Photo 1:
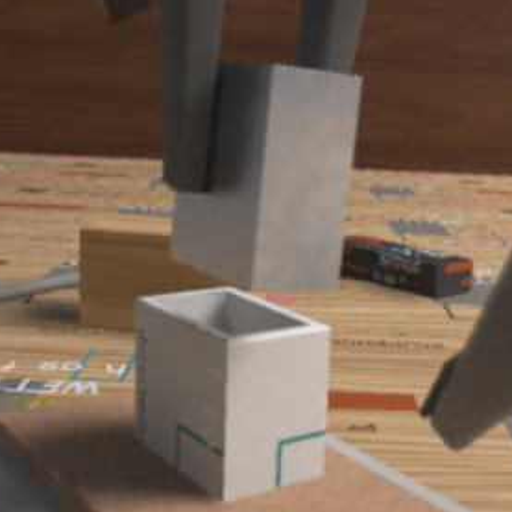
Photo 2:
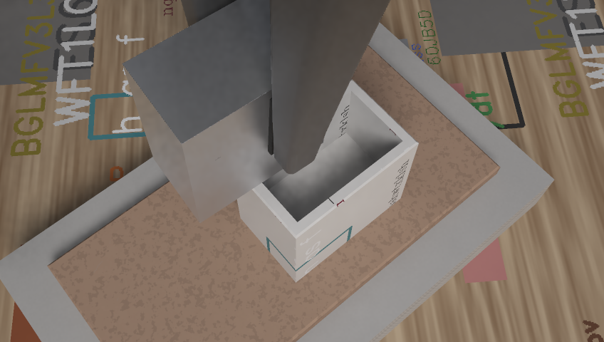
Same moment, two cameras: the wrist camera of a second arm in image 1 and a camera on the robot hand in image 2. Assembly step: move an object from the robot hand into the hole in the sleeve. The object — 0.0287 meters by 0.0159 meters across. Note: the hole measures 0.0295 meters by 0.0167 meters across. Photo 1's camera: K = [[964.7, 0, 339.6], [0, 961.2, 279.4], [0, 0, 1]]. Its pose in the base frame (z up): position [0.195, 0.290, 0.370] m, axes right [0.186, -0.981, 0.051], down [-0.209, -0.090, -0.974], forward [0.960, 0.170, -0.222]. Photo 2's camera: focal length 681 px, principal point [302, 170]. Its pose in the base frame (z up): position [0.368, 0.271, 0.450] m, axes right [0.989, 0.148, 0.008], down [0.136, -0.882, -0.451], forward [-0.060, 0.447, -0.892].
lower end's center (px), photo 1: [249, 273]
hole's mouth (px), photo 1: [229, 311]
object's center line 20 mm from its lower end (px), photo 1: [261, 154]
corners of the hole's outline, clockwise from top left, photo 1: [152, 299], [226, 290], [311, 325], [232, 337]
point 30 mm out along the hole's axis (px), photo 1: [233, 151]
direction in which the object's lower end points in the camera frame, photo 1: [-0.11, 0.98, 0.17]
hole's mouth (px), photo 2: [325, 153]
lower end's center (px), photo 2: [239, 150]
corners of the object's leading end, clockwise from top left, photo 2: [153, 159], [275, 84], [323, 142], [199, 223]
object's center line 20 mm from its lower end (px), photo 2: [237, 100]
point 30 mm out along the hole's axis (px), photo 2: [332, 71]
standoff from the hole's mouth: 11.4 mm
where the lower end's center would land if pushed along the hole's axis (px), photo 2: [243, 177]
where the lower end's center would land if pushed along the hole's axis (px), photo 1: [247, 339]

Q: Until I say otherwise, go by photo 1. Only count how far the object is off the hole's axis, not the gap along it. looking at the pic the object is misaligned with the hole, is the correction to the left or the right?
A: to the left

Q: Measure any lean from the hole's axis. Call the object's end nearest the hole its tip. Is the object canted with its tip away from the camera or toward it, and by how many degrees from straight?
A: Tip toward the camera, 3°

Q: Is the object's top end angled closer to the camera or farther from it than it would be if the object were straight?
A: It's angled farther from the camera.

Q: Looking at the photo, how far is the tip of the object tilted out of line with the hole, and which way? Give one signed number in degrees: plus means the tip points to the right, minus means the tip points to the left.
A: -4°

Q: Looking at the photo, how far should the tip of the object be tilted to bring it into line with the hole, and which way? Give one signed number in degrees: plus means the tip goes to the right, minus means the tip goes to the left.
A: 4°

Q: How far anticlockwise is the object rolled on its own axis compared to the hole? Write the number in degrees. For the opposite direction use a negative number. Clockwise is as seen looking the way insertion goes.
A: -3

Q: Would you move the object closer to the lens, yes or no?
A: No

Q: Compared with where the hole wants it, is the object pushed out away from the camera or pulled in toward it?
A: Pulled in

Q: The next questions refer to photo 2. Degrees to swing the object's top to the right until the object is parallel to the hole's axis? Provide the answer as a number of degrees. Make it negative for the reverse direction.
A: -3

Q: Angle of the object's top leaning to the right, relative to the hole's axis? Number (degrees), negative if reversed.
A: 3
